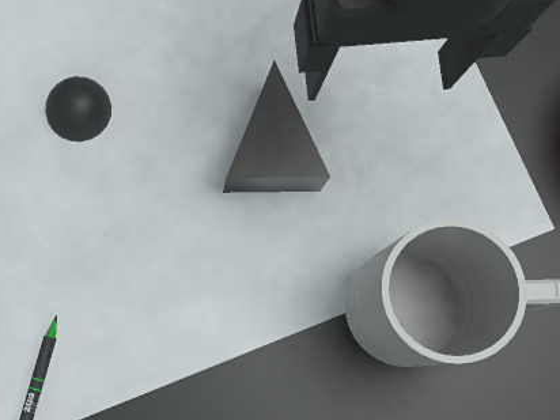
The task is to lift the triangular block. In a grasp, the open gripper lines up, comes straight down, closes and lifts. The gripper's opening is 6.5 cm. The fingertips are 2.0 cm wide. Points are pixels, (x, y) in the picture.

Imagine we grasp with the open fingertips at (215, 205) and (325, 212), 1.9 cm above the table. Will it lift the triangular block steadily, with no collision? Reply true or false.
false
